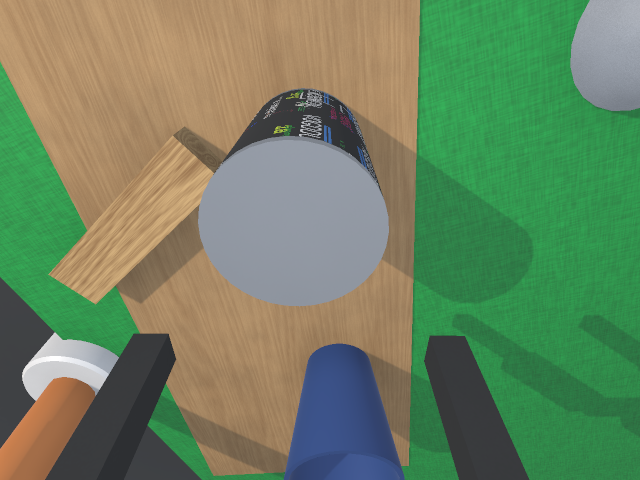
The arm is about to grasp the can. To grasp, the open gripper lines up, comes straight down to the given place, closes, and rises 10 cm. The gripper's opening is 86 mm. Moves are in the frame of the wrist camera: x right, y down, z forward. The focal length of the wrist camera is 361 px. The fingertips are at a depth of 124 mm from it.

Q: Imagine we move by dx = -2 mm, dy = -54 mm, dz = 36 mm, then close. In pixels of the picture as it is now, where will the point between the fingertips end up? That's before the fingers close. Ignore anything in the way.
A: [299, 198]

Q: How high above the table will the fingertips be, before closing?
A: 86 mm

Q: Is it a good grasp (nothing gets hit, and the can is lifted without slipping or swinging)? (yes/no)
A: yes

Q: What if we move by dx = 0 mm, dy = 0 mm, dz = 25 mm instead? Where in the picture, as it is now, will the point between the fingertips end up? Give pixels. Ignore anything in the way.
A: [303, 326]

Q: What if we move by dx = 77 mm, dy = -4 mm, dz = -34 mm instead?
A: [599, 366]
